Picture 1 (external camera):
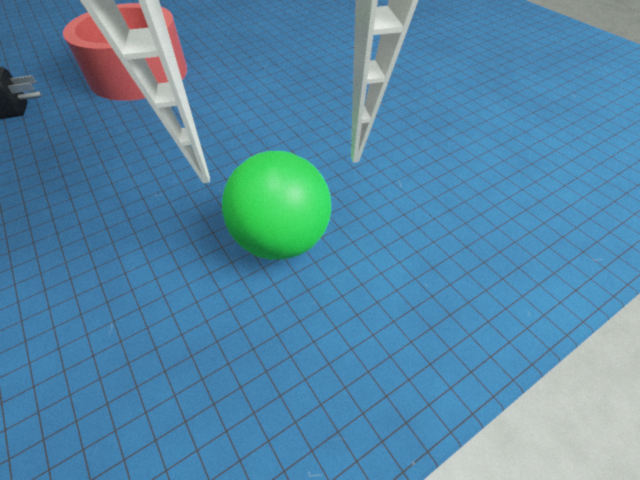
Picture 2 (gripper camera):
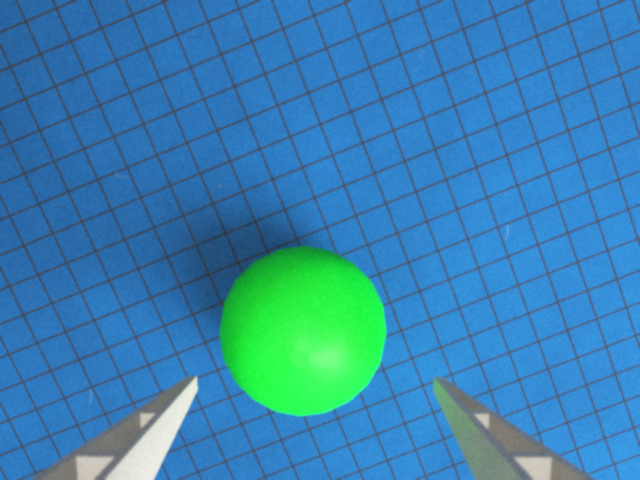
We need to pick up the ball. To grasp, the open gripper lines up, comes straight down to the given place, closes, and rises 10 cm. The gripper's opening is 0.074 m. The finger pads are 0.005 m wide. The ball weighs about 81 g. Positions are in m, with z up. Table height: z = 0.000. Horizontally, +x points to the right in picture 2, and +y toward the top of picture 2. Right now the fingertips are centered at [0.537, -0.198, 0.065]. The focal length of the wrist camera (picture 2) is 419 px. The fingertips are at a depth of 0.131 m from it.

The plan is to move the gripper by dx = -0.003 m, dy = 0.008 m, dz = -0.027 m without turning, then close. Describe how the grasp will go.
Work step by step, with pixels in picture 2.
Open fingertips: [208, 331] and [405, 331]
Their height above the table: 0.038 m
Way in: clear.
The fingers overlap it by 0.025 m from their tips.
Width at the pads: 0.062 m
Once gripped, the pads press on it about 10° from head-on.
Weight: about 81 g
Center of mass: [303, 327], 0.001 m horizontally from the middle of where it's gripped
The pads can hold that.
Answer: It's held firmly, and lifts cleanly.

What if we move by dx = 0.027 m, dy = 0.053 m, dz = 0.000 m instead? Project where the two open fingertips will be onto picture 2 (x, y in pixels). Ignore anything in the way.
[282, 214] and [528, 216]

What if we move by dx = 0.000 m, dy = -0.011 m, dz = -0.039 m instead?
[225, 366] and [405, 366]

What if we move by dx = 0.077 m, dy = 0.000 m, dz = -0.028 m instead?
[421, 349] and [614, 350]

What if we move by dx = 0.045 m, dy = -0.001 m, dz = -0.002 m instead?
[340, 382] and [572, 382]
